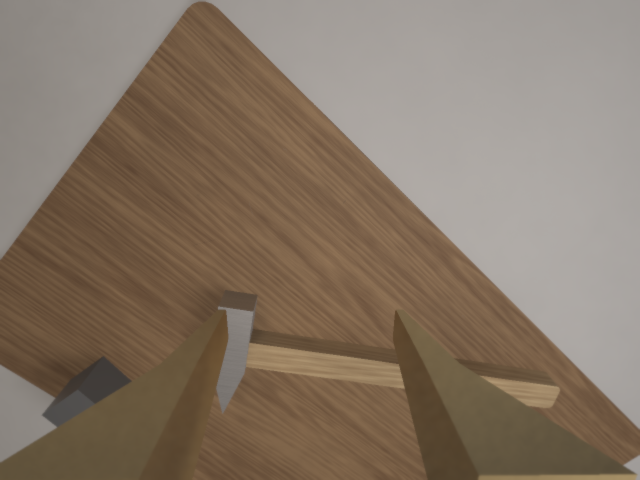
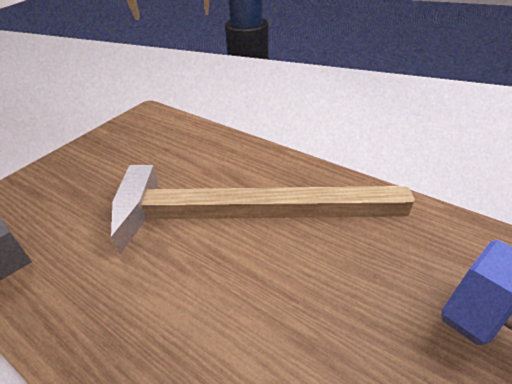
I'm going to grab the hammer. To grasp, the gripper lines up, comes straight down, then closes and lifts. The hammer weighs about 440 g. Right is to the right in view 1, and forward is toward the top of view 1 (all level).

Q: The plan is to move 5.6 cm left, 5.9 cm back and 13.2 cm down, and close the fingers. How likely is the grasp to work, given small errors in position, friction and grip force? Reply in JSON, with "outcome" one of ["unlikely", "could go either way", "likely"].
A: {"outcome": "could go either way"}
